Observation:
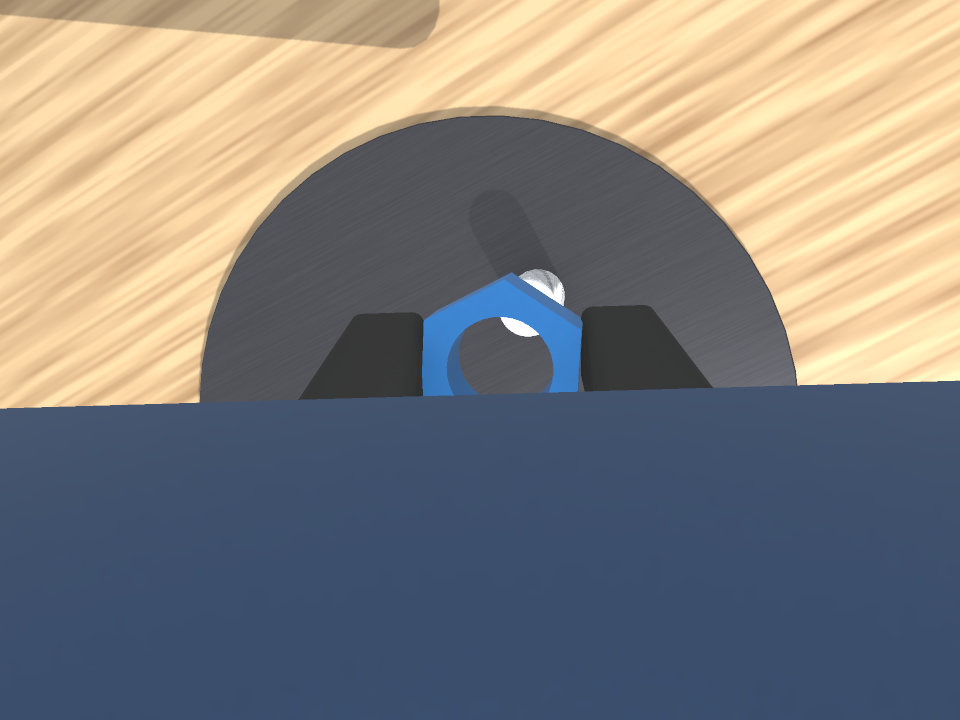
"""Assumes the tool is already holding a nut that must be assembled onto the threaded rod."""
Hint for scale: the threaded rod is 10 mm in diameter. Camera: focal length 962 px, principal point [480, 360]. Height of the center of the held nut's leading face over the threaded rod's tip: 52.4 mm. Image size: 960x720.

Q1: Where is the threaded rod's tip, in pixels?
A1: [527, 307]
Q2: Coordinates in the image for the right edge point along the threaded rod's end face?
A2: [556, 308]
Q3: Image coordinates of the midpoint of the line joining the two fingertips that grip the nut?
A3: [503, 348]
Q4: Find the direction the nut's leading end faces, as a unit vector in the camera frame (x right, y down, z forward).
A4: [0.12, -0.18, 0.98]
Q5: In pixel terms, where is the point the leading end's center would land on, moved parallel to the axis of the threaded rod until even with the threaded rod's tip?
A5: [548, 303]
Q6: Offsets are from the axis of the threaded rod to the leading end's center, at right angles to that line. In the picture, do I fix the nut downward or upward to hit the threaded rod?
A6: Fix it downward in the picture.
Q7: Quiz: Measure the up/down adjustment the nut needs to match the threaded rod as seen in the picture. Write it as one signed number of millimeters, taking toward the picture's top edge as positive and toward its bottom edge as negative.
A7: -0.8 mm
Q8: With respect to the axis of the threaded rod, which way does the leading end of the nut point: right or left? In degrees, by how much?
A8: 2 degrees left
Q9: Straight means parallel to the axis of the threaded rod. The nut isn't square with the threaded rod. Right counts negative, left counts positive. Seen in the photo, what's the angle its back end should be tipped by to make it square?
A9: 2°
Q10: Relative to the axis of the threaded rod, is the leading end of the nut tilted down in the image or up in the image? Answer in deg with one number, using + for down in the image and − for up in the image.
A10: -1
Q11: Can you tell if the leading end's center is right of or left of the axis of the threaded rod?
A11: right
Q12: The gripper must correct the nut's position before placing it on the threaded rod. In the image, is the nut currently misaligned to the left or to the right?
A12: To the right
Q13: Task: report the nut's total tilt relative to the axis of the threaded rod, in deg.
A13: 2
